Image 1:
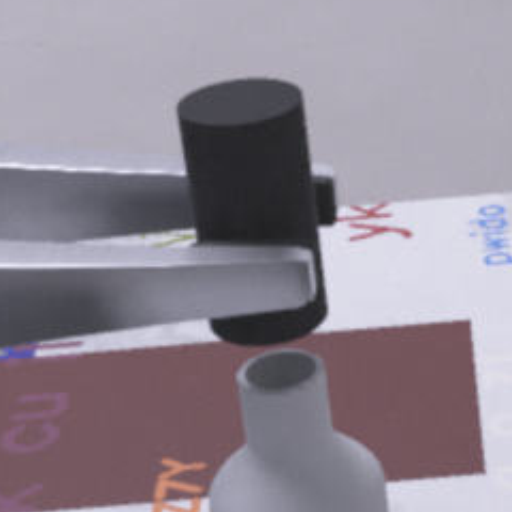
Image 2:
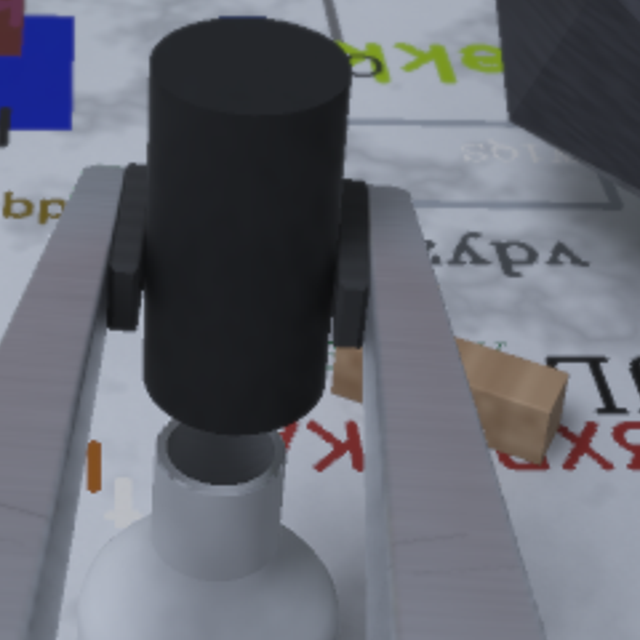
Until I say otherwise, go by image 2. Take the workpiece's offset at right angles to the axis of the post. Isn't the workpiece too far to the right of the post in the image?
Yes
